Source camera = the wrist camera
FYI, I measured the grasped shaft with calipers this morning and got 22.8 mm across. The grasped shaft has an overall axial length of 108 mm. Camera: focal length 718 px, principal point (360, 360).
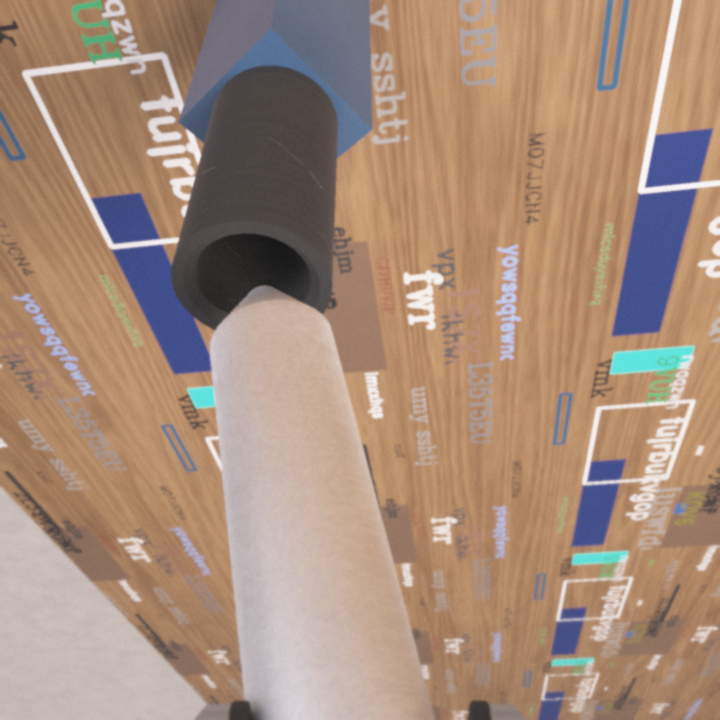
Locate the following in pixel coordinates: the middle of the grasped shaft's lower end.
(263, 297)
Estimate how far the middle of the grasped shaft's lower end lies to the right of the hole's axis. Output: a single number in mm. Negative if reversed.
3
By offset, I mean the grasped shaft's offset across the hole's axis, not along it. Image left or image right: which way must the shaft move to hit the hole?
Image left
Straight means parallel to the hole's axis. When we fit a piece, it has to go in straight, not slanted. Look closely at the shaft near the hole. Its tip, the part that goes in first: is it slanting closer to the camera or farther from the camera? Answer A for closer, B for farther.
B
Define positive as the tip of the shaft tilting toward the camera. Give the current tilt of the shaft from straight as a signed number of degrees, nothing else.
-4
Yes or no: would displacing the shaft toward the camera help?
No
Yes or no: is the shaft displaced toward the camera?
Yes
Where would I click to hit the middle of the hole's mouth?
(252, 285)
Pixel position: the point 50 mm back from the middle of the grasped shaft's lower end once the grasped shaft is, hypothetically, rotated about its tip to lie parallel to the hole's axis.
(233, 524)
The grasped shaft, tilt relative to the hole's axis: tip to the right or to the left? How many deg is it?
left, 12°
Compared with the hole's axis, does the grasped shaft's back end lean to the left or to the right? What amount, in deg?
right, 12°
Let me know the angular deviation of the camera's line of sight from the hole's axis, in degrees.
43°
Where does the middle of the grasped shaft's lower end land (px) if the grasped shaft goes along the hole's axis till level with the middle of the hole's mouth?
(267, 268)
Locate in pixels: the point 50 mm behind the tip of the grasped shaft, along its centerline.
(303, 515)
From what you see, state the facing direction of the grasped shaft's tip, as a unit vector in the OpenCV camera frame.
[-0.21, -0.72, 0.66]
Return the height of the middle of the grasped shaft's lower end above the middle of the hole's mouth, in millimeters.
9 mm
